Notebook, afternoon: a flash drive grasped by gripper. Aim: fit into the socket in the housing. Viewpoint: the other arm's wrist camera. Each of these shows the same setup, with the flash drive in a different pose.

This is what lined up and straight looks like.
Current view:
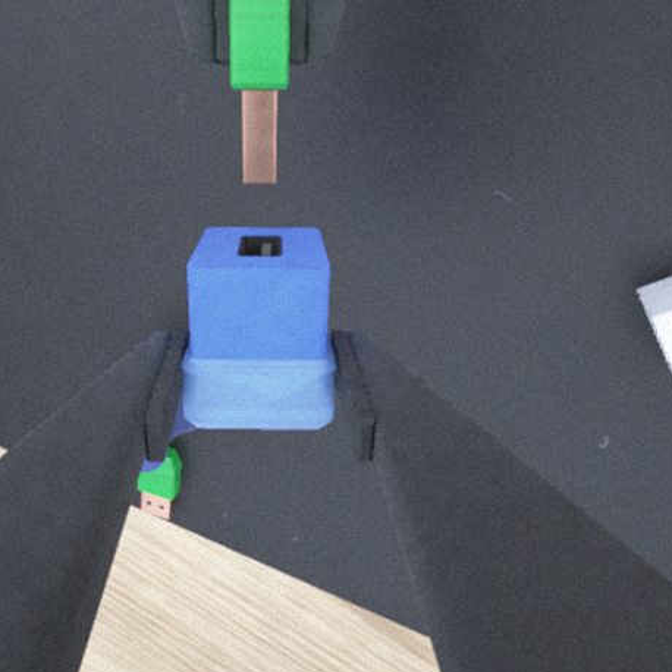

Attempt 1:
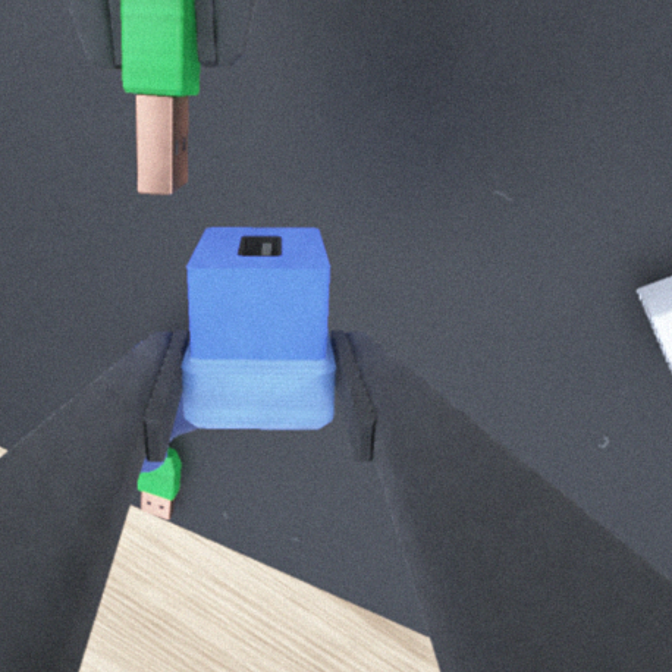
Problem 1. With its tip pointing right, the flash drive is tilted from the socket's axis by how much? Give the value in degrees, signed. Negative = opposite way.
-3
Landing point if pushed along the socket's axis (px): [167, 253]
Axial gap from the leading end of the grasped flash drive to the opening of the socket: 9.1 mm

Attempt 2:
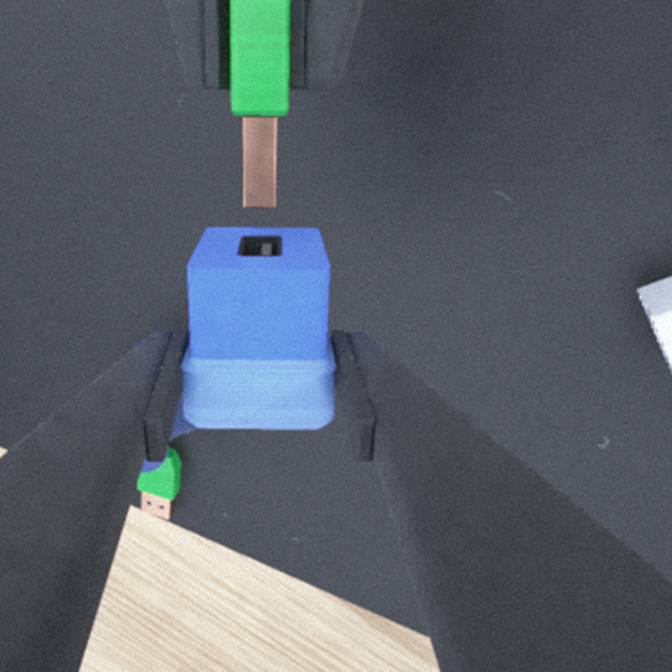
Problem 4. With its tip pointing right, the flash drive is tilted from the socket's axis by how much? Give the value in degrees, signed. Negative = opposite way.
0
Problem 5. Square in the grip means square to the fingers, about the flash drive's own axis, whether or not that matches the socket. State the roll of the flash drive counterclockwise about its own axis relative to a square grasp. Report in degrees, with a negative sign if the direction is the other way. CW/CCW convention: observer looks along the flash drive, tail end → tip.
23
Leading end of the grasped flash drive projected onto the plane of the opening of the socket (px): [260, 245]
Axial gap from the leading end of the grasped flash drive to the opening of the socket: 6.5 mm

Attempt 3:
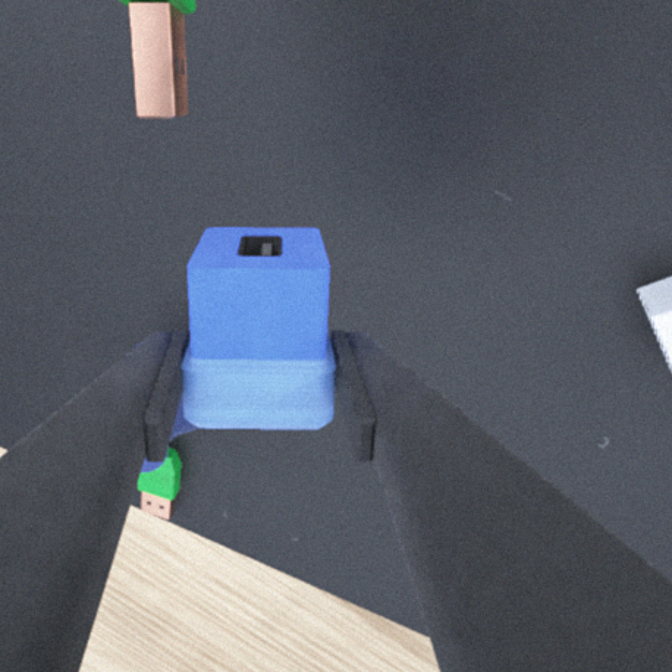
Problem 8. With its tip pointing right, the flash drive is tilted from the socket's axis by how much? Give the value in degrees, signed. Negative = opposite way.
0
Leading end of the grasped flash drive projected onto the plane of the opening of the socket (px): [172, 261]
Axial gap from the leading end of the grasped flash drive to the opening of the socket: 18.5 mm

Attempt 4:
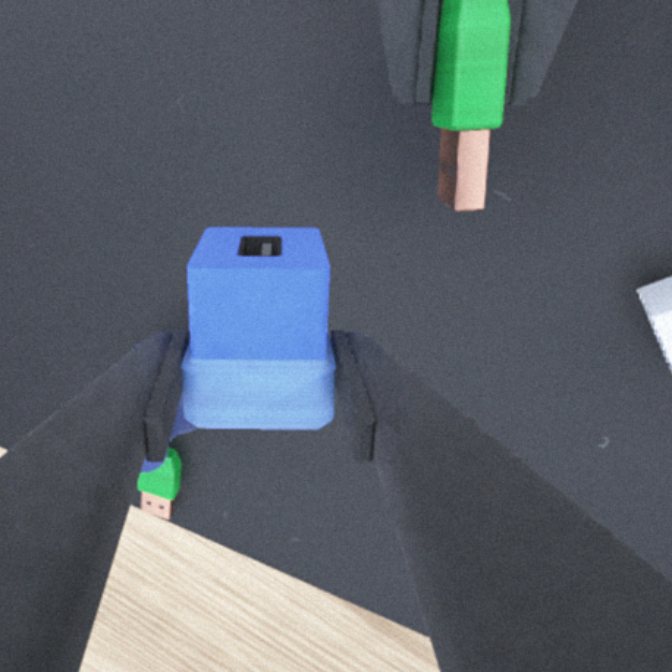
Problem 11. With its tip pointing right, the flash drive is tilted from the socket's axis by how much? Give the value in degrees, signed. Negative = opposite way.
3
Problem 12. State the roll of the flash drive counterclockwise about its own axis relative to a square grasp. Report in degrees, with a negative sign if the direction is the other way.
18
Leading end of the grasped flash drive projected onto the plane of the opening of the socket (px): [456, 230]
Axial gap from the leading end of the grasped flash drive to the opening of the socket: 4.4 mm

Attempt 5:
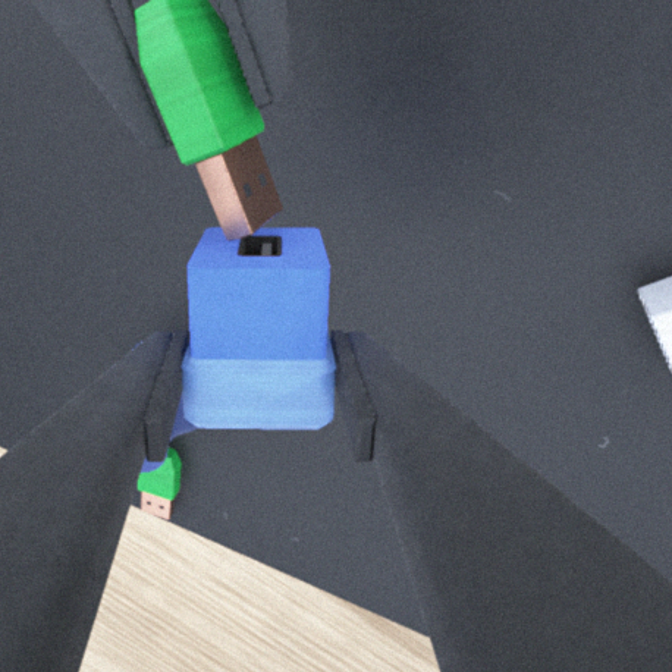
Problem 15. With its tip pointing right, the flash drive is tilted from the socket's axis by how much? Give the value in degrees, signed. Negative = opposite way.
21
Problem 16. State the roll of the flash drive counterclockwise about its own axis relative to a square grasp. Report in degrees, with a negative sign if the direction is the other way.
-28
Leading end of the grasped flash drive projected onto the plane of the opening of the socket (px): [256, 243]
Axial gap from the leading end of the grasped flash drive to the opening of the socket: 2.7 mm

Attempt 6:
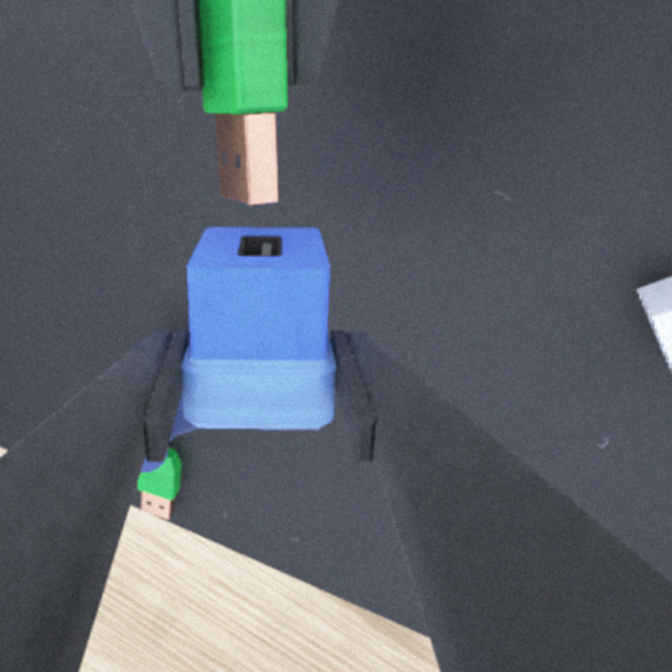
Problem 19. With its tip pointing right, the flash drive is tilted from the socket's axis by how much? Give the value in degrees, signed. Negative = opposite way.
2
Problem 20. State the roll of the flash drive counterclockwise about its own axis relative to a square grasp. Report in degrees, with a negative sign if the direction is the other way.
25
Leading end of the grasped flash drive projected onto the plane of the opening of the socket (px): [248, 244]
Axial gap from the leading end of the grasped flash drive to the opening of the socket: 6.8 mm
